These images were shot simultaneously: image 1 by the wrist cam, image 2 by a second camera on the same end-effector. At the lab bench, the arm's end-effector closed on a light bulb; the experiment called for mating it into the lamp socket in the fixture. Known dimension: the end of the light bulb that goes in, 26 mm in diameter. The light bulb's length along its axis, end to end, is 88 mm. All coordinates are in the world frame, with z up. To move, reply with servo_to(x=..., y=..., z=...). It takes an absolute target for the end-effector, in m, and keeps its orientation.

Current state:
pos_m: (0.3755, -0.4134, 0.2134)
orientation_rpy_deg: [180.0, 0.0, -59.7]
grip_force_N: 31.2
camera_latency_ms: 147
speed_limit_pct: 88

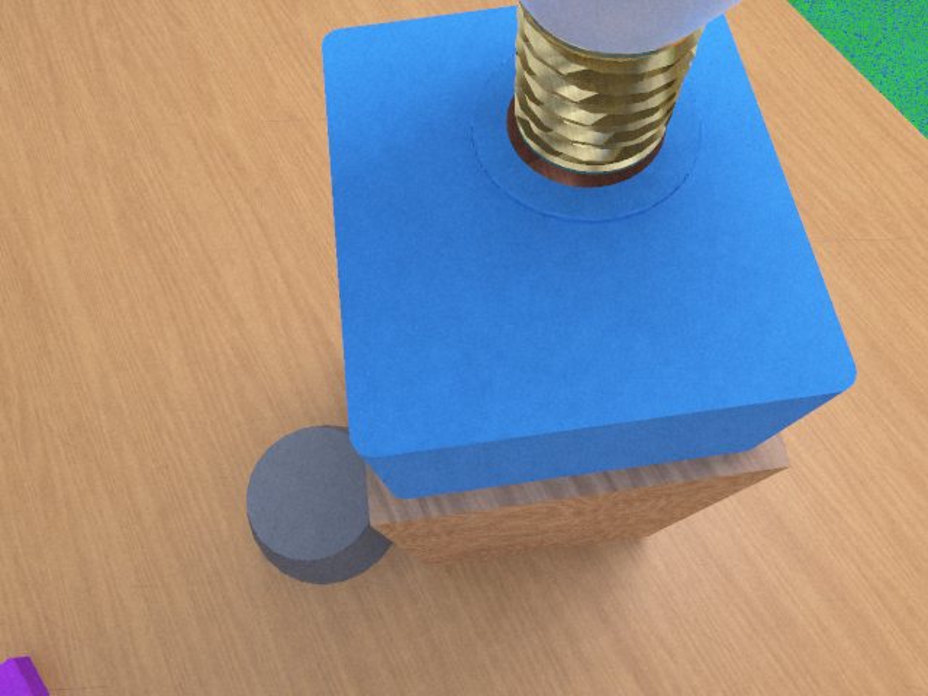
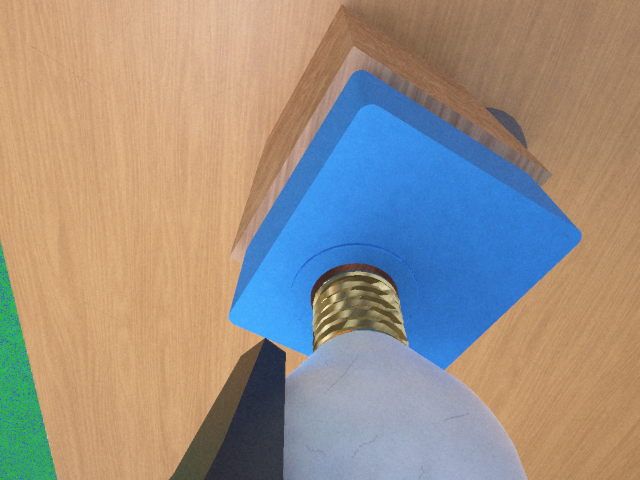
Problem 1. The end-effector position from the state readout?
(0.3755, -0.4134, 0.2134)

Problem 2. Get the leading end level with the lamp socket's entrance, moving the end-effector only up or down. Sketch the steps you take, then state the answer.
Now at (0.3755, -0.4134, 0.2134)
Move by (0.0000, 0.0000, -0.0027)
x: 0.3755 + 0.0000 = 0.3755
y: -0.4134 + 0.0000 = -0.4134
z: 0.2134 - 0.0027 = 0.2107
So: servo_to(x=0.3755, y=-0.4134, z=0.2107)
